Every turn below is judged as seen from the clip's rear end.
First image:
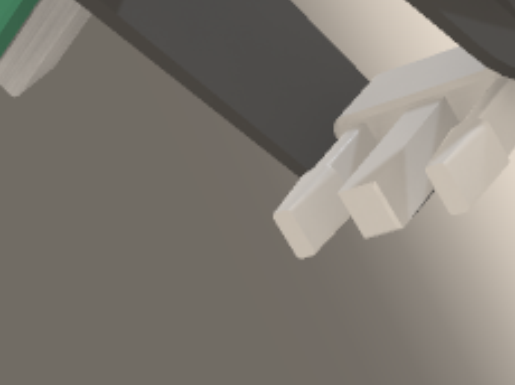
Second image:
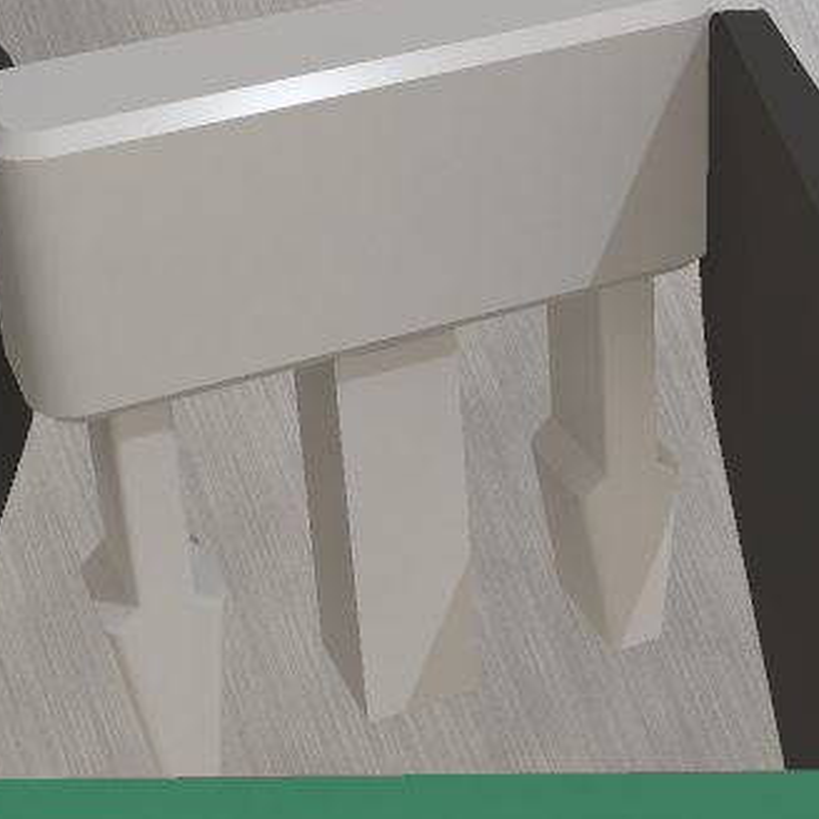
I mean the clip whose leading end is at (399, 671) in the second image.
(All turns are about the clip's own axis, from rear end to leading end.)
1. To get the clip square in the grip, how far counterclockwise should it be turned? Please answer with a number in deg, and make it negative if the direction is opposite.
-23

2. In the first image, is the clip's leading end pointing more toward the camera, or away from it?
Toward
